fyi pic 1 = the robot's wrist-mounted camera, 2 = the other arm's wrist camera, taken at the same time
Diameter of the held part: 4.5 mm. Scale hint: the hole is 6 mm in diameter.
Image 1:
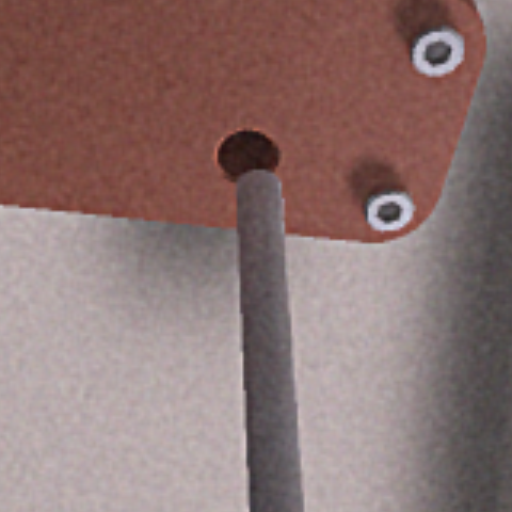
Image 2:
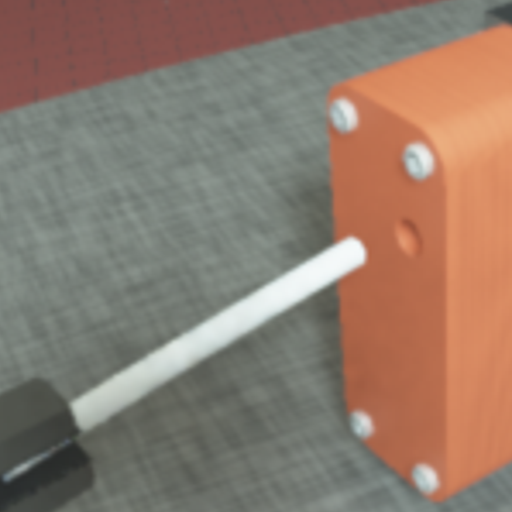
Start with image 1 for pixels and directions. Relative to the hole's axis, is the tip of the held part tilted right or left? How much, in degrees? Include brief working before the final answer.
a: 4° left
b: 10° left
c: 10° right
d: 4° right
Tip at (258, 187)
30 mm back along its center line: (271, 425)
If it were straight, that would be at (291, 402)
The difference has a component of 22.6 px left
At about 12.0 px/mm, that's 22.6 / 12.0 = 1.9 mm
Its tail end leans asin(1.9 / 30) = 4° that way, so its tip points right
Answer: d
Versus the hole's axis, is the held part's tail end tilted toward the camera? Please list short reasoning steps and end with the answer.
Tip at (258, 187)
30 mm back along its center line: (271, 425)
If it were straight, that would be at (291, 402)
The difference has a component of 21.9 px away from the camera
At about 8.47 px/mm, that's 21.9 / 8.47 = 2.6 mm
Its tail end leans asin(2.6 / 30) = 5° that way, so its tip points toward the camera
Answer: No
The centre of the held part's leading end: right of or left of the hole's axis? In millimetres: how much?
Right, 0.7 mm
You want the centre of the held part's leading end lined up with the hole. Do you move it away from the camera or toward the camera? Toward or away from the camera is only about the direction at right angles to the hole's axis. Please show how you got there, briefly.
Image 1: tip at (258, 187), hole at (246, 157)
Image 2: tip at (355, 251), hole at (409, 237)
Let g be the gap along the axis, d the offset away from image 1's camera, and s the offset to the right in image 1
s ≈ 0.7 mm
In image 1 it looks 3.0 mm out along the axis: 0.57 g + 0.82 d = 3.0
In image 2 it looks 8.6 mm out along the axis: 0.86 g - 0.47 d - 0.19 s = 8.6
Solving: g = 8.8 mm, d = -2.5 mm
Answer: Away
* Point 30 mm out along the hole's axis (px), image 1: (275, 353)
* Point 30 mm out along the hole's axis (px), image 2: (251, 310)
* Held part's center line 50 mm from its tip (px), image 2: (94, 407)
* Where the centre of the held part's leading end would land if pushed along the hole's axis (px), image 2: (399, 231)
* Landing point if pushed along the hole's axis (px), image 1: (250, 136)
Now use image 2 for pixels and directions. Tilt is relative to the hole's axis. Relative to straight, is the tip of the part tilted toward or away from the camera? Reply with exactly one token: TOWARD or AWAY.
AWAY
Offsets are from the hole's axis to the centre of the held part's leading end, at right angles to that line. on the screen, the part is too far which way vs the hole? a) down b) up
b
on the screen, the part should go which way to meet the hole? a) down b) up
a
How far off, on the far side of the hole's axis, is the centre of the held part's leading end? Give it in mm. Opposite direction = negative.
+2.0
